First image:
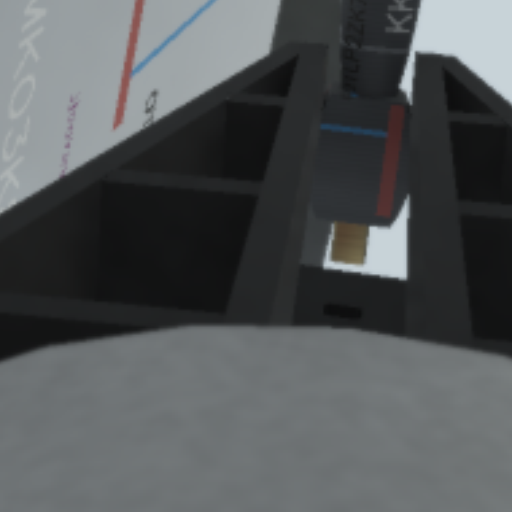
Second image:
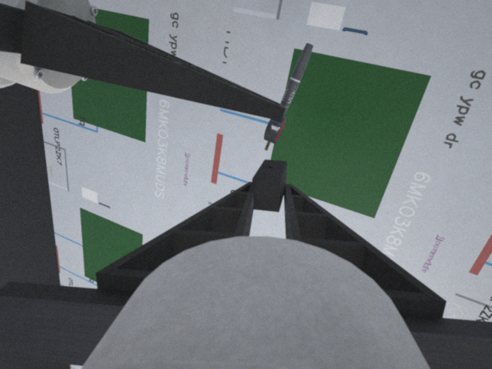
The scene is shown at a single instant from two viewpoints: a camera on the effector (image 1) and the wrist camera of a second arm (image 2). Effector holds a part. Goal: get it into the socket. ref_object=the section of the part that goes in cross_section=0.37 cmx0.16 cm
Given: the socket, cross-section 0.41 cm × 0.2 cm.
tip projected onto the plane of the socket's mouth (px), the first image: (340, 327)
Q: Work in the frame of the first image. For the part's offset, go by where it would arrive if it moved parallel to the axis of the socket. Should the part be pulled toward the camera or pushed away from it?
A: pushed
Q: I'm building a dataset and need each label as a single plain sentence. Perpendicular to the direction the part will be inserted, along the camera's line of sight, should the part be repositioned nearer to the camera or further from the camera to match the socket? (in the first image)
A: It should be repositioned further from the camera.
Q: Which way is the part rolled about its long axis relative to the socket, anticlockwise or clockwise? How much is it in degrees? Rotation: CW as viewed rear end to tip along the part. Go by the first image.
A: Unclear from this view: somewhere between 21° clockwise and 7° anticlockwise. A closer look or another angle would help.
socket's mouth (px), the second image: (270, 167)
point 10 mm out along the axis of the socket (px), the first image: (349, 239)
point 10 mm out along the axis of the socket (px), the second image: (271, 148)
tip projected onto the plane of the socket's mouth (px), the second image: (265, 167)
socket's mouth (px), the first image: (342, 310)
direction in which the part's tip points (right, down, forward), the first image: [-0.11, 0.97, 0.21]
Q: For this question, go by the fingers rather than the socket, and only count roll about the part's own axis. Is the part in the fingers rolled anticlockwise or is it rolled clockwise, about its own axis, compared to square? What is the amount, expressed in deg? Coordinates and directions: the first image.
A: Can't tell exactly from this view: probably between 12° clockwise and 16° anticlockwise. I'd look again from closer, or from another side.
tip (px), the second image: (266, 149)
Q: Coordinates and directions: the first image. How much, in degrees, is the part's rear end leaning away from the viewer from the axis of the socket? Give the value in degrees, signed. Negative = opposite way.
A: 20
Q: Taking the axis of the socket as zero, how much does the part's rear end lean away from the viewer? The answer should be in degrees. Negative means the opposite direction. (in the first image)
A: 20
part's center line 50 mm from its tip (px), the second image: (307, 50)
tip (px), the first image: (347, 261)
